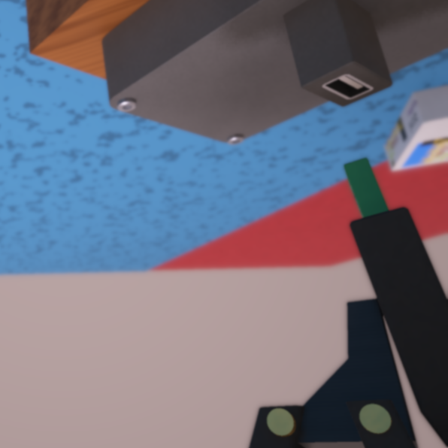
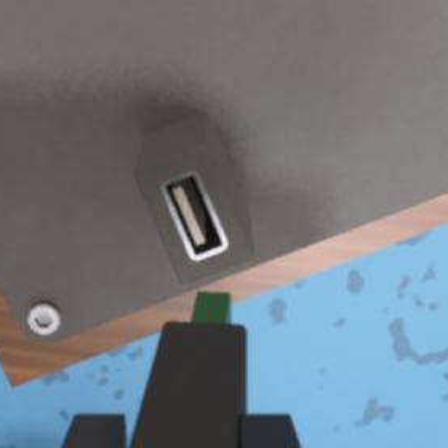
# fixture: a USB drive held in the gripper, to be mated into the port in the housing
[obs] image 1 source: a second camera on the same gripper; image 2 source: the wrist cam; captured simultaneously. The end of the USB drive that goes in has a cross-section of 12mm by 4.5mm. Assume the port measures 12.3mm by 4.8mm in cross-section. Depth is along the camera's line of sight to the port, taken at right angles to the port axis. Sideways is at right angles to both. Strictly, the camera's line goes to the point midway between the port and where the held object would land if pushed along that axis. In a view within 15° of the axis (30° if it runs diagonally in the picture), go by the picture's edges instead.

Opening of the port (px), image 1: (347,87)
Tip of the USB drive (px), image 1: (356,169)
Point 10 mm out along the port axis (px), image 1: (359,126)
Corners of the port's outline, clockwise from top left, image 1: (324,85), (345,75), (370,89), (350,98)
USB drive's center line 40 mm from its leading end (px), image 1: (437,368)
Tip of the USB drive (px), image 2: (214,332)
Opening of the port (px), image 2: (194,215)
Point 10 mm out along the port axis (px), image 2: (193,240)
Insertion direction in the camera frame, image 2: [0.00, -0.20, 0.98]
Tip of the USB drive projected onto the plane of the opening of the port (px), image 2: (213,266)
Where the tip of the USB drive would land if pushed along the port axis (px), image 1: (331,76)
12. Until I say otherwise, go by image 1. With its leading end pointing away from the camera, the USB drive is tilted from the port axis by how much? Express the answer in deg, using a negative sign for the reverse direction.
2
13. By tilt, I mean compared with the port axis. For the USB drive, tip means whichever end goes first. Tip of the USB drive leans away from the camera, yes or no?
Yes
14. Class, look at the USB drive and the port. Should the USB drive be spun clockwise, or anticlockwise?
anticlockwise
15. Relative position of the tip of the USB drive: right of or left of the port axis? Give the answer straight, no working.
Left
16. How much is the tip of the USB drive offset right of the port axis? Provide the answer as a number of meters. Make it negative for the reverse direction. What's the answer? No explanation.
-0.003
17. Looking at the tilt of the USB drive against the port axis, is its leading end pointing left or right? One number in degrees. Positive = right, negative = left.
-5
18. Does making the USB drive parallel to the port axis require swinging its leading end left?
No
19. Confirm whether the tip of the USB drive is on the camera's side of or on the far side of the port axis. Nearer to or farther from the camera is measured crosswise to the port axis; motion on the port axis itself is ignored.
Camera's side
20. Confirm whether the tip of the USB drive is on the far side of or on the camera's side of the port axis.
Camera's side
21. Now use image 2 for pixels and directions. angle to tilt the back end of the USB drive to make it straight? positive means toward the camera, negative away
+2°
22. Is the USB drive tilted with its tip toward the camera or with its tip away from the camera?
It's tilted 2° with its tip toward the camera.
